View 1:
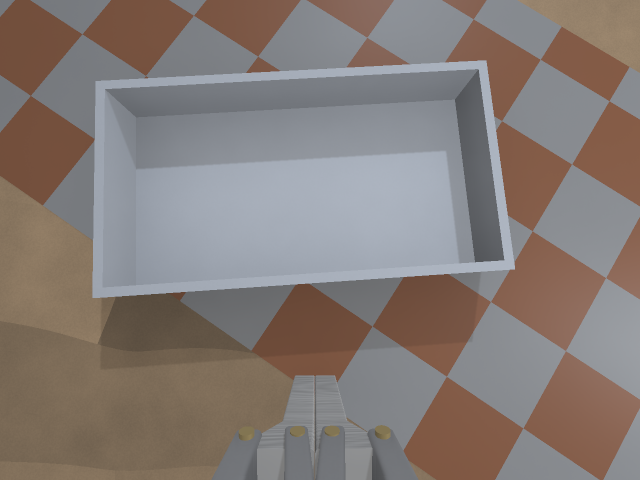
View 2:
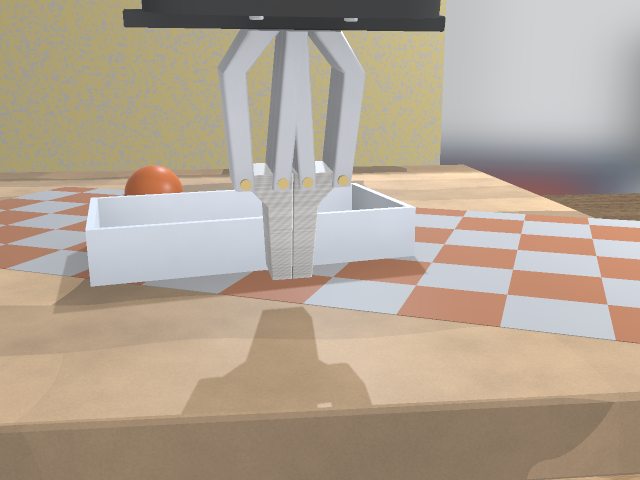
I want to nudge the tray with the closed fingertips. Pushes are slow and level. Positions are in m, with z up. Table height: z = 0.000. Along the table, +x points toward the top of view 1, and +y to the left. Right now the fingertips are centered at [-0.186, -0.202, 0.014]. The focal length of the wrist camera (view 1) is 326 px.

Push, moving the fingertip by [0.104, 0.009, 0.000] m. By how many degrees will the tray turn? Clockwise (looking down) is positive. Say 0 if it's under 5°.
0

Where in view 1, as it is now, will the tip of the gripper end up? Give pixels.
[296, 163]

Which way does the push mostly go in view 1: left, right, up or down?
up

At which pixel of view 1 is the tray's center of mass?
[301, 185]

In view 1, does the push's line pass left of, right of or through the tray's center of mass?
Through it
